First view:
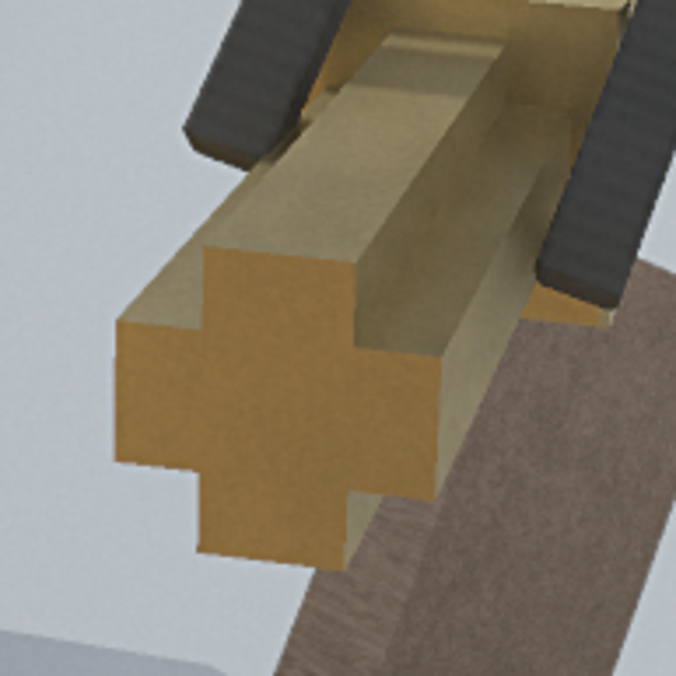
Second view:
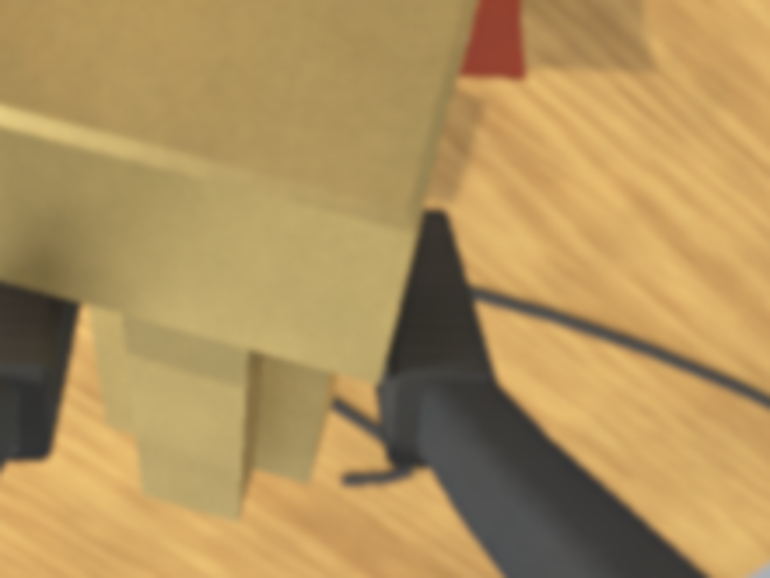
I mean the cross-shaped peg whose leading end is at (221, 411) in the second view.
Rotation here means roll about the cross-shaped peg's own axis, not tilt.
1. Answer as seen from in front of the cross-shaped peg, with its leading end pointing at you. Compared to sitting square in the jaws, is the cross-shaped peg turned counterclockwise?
yes
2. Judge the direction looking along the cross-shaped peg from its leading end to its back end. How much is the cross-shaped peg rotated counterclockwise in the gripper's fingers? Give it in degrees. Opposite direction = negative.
16
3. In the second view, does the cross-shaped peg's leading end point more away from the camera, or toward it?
away
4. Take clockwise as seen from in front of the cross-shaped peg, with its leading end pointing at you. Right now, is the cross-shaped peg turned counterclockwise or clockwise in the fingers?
counterclockwise
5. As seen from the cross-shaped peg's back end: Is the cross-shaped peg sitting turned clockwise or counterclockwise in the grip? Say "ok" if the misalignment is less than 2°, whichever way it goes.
clockwise
